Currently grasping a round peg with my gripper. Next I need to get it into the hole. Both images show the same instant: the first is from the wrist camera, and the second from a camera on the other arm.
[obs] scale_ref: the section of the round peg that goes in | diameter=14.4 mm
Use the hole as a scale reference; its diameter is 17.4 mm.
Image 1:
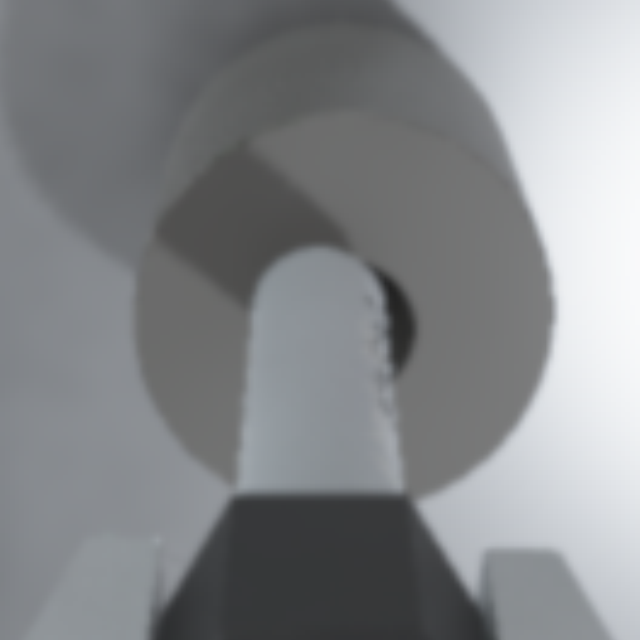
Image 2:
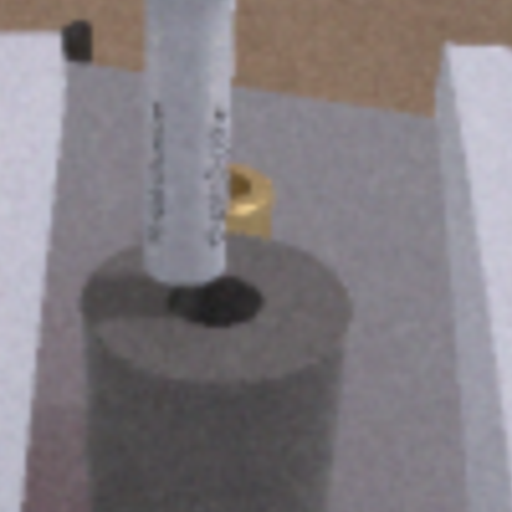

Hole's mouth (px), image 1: (341, 332)
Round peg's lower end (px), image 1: (318, 311)
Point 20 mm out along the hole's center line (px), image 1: (345, 408)
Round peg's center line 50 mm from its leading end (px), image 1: (320, 546)
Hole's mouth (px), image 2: (215, 300)
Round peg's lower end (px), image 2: (184, 263)
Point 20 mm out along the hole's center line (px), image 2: (219, 203)
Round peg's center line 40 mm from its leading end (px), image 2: (188, 56)
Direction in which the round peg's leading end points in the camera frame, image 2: [-0.03, 0.89, 0.46]
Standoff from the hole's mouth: 0.66 cm
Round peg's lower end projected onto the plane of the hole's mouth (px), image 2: (183, 294)
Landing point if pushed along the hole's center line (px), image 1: (318, 289)
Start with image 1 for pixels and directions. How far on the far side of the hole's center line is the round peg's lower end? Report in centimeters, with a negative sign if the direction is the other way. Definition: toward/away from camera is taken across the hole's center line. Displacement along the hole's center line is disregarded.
-0.54
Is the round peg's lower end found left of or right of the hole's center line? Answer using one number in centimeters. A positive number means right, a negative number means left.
-0.26
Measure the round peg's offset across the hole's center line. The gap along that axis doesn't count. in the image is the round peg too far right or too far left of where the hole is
too far left
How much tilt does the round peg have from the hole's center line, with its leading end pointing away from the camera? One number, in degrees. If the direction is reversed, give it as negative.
0
